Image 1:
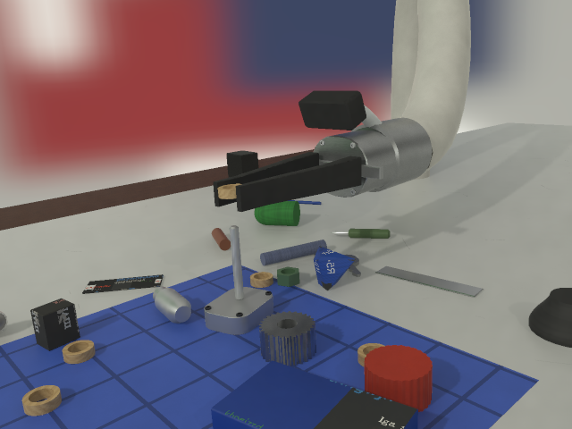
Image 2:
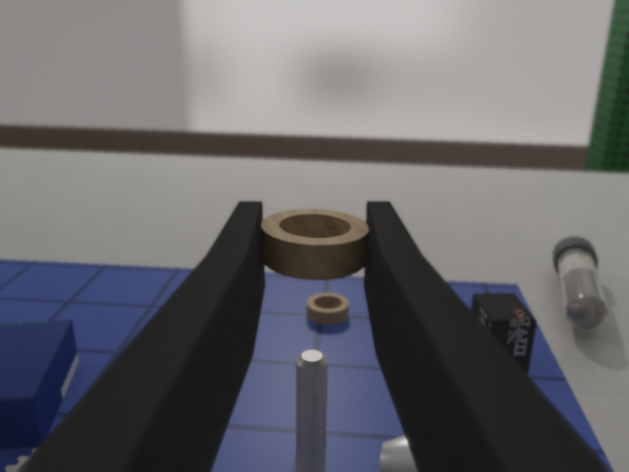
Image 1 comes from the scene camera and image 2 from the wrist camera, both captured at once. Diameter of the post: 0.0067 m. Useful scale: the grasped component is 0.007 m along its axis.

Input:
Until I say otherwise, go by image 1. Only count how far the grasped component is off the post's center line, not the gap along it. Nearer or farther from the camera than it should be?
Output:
farther
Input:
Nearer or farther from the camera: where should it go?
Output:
nearer
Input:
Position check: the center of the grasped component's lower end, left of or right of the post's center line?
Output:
right
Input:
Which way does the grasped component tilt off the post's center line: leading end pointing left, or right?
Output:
right
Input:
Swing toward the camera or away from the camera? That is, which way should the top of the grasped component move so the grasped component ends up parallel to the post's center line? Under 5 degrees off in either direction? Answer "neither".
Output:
neither
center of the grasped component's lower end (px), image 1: [232, 196]
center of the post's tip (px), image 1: [233, 226]
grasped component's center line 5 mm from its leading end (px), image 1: [231, 189]
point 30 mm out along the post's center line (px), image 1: [230, 186]
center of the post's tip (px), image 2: [311, 355]
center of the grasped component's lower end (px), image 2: [313, 259]
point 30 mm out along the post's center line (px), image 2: [313, 218]
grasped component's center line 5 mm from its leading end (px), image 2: [314, 234]
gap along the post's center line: 22.4 mm
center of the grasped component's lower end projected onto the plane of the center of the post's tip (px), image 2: [312, 359]
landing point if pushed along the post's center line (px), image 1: [235, 225]
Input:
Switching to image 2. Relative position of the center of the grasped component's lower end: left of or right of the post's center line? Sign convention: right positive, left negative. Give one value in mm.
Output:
0.1
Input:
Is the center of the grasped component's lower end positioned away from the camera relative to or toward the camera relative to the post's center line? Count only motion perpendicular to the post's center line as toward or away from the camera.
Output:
toward
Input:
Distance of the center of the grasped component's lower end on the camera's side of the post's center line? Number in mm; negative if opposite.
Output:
1.5
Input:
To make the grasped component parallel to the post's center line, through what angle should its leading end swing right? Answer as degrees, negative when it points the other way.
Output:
1.5
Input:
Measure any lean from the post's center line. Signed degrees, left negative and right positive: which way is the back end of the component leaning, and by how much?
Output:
+1.5°
